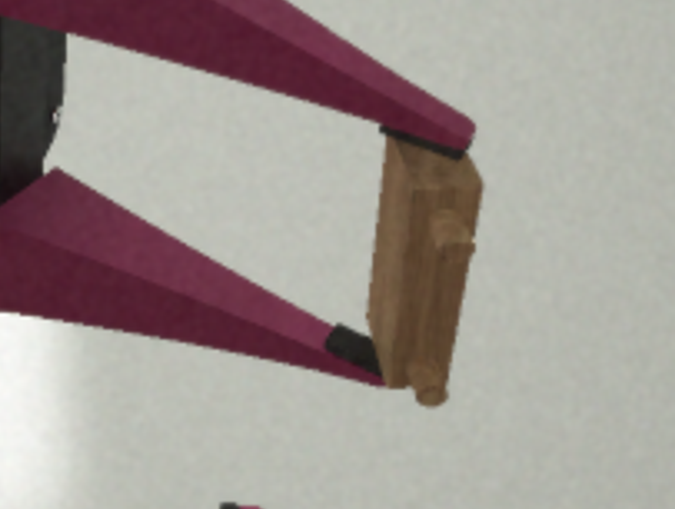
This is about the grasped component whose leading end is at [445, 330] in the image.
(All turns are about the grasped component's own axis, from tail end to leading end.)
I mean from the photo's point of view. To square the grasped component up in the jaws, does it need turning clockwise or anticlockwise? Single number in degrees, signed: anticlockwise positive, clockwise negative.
-8

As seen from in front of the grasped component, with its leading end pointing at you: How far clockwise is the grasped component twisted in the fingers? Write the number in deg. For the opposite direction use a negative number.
-8

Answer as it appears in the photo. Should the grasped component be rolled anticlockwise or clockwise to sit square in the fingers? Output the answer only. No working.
clockwise

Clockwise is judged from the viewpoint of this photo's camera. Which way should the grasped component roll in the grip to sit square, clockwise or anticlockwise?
clockwise
